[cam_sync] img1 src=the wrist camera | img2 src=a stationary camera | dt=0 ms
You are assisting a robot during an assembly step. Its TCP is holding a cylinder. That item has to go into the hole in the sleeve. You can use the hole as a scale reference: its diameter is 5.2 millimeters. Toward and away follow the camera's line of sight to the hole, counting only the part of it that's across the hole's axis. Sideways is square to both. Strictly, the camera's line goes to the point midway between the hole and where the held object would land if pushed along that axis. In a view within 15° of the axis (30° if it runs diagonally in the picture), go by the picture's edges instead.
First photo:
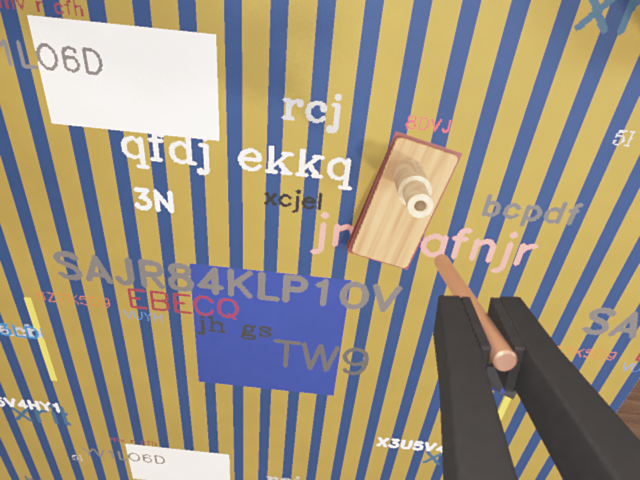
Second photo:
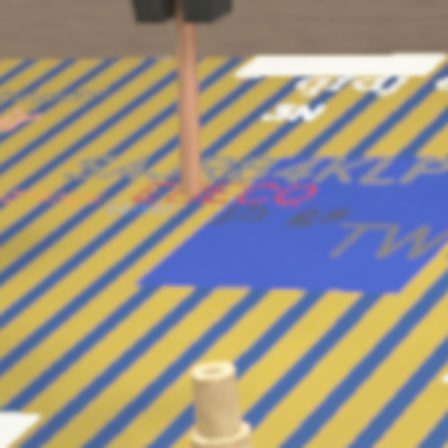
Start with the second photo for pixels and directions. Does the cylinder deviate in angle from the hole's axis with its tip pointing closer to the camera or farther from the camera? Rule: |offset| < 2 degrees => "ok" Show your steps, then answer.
If it were straight, the cylinder would be seen about 74° from end-on
It's seen about 84° from end-on
Its back end leans 84 - 74 = 10° farther from the camera, so its tip points closer to the camera
Answer: closer

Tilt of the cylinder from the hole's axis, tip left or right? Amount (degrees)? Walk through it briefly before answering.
Tip at (191,194)
30 mm back along its center line: (187,71)
If it were straight, that would be at (176,75)
The difference has a component of 11.0 px right
At about 4.16 px/mm, that's 11.0 / 4.16 = 2.6 mm
Its back end leans asin(2.6 / 30) = 5° that way, so its tip points left
Answer: left, 5 degrees
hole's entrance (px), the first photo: (420,206)
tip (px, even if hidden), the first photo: (441,260)
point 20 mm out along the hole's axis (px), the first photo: (428,227)
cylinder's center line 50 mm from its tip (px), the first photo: (484,327)
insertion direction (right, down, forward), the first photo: [0.02, -0.46, 0.89]
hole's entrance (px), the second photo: (212,369)
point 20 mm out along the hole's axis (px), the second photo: (203,293)
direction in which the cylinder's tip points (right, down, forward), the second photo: [0.03, 1.00, 0.06]
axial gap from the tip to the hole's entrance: 45.4 mm
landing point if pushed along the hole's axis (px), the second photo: (212,369)
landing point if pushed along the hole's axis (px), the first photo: (420,206)

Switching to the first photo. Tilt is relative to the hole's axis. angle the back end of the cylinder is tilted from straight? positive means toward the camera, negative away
+10°

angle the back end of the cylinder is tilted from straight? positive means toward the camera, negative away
+10°
